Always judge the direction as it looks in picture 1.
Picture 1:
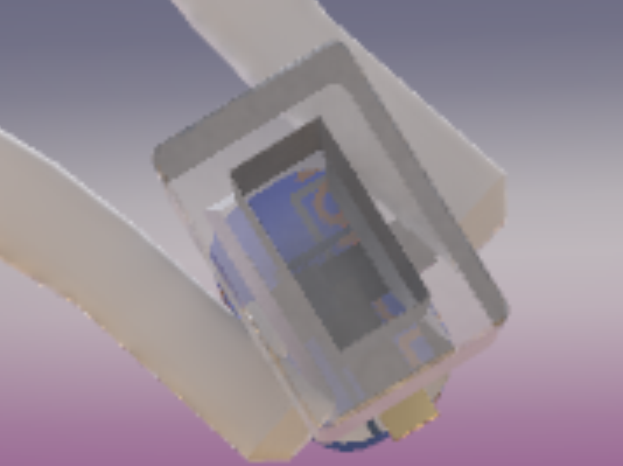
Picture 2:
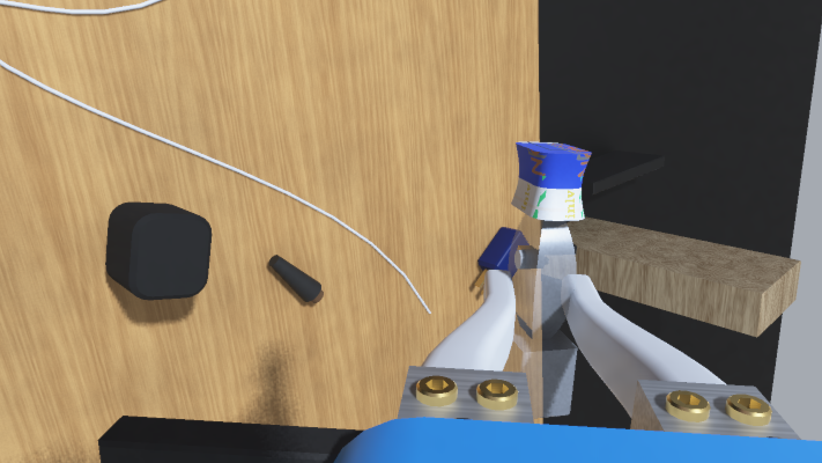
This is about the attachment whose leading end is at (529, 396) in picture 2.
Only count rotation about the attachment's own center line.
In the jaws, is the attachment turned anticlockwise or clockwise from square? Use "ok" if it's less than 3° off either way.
Clockwise
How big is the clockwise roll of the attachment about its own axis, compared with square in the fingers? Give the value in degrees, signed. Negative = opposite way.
16.4
